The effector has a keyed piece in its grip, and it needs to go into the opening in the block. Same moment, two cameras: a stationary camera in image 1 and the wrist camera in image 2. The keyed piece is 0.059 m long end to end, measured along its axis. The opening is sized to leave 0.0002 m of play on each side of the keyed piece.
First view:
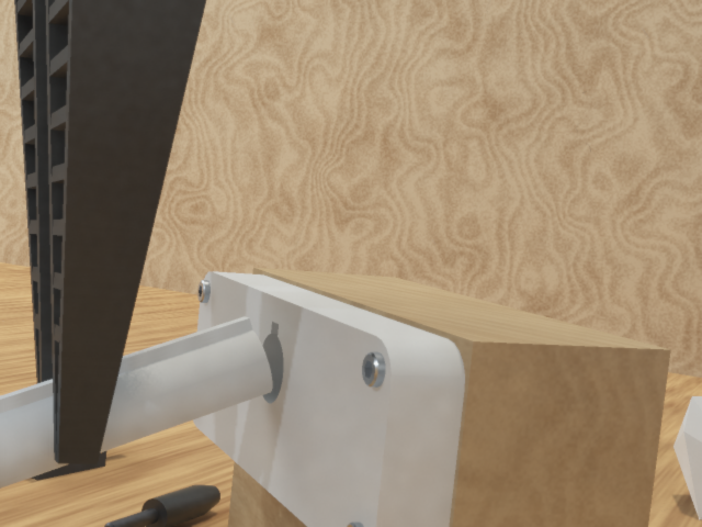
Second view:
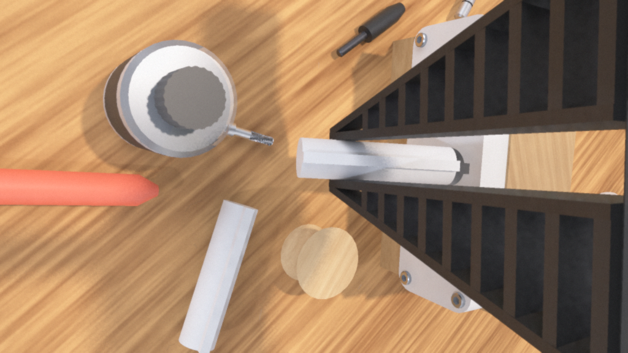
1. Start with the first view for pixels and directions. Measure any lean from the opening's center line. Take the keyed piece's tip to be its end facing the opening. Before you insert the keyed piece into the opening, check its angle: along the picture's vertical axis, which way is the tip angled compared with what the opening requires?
Up
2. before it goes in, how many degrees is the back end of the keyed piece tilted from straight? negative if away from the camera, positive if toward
-5°
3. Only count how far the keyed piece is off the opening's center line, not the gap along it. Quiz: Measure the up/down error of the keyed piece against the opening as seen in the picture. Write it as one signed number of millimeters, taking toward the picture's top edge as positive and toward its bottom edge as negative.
+2 mm
